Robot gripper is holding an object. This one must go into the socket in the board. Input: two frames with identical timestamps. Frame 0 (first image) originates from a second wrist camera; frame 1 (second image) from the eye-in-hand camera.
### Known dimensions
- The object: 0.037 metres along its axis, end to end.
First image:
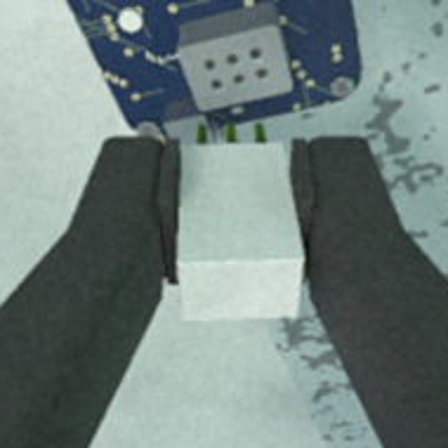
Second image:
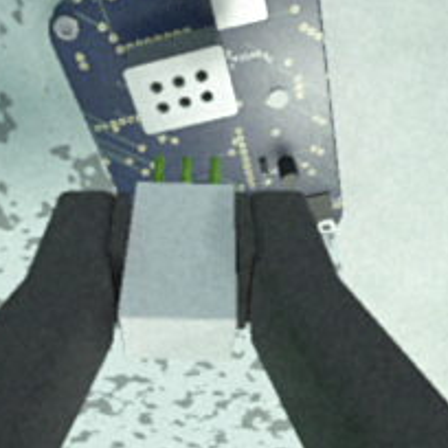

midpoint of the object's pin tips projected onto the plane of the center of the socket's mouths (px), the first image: [231, 63]
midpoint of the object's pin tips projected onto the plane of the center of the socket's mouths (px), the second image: [186, 99]
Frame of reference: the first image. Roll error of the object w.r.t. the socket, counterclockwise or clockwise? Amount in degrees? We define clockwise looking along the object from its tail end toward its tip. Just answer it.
clockwise, 15.4°
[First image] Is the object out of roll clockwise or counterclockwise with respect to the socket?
clockwise
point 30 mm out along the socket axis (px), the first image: [236, 160]
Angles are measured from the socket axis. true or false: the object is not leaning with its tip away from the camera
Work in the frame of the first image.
false
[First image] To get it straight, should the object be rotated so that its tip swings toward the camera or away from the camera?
Toward the camera
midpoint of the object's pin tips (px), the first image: [230, 139]
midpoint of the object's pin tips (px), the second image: [187, 169]
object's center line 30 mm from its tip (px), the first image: [238, 254]
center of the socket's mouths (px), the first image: [236, 70]
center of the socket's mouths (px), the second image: [181, 92]
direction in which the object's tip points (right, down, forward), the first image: [-0.04, -0.61, 0.79]
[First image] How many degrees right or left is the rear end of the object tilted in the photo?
2.4° right.
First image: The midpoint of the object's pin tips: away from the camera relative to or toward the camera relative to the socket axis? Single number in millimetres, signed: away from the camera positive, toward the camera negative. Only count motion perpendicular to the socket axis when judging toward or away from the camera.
-2
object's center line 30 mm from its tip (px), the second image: [179, 299]
